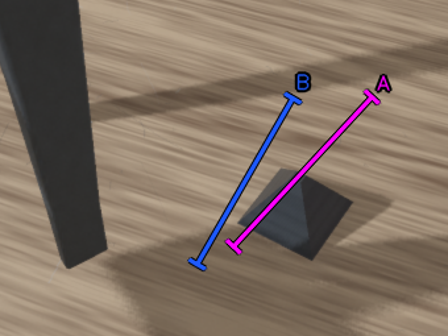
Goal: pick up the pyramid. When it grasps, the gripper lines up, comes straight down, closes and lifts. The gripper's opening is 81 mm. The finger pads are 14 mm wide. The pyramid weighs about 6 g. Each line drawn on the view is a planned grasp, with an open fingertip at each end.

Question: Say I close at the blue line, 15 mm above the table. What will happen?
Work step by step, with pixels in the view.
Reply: Open fingertips: (197, 264) and (292, 98)
Way in: clear.
Between the pads: nothing. They close 4 mm to the side of it.
Answer: The fingers miss it, and close on air.
